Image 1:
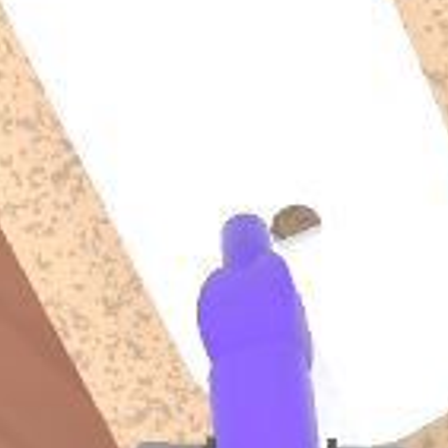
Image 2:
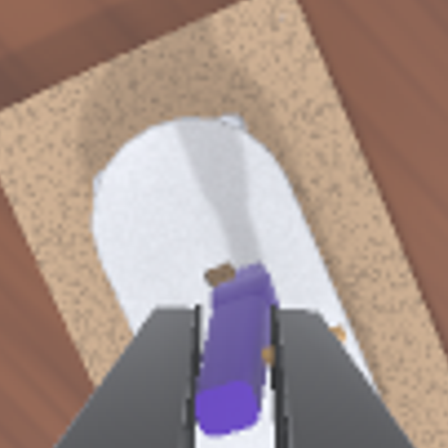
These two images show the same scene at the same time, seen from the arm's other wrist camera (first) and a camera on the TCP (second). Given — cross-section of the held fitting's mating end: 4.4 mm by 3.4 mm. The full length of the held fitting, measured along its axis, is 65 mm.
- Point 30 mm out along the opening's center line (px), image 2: (204, 324)
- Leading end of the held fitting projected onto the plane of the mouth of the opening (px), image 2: (251, 272)
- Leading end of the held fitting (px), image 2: (251, 272)
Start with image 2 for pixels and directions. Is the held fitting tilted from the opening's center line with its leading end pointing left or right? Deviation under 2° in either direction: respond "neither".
neither
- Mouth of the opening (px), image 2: (220, 275)
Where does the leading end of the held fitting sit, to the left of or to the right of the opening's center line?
Right
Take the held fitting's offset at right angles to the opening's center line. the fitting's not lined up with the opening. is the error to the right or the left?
to the right
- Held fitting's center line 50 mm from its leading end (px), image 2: (234, 366)
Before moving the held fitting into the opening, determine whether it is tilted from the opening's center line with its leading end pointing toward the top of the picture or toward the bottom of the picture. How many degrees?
0°
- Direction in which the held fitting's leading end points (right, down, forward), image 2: [0.07, -0.17, 0.98]
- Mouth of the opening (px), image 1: (296, 228)
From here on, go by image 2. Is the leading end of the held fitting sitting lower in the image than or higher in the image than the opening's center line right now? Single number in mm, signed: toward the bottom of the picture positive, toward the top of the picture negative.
-0.5
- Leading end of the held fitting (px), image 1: (244, 234)
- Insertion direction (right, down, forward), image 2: [0.07, -0.17, 0.98]
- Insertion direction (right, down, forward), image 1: [-0.02, -0.40, 0.91]
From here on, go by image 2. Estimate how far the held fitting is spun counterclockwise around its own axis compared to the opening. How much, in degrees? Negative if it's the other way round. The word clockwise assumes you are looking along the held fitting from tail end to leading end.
-6
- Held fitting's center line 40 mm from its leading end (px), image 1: (266, 438)
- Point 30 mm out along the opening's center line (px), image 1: (321, 370)
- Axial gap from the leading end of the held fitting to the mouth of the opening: 0.2 mm
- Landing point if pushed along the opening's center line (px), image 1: (244, 234)
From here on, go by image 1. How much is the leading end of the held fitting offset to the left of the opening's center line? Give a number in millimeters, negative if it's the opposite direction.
+4.6
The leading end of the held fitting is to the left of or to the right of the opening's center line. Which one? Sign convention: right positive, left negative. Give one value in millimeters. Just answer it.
-4.6
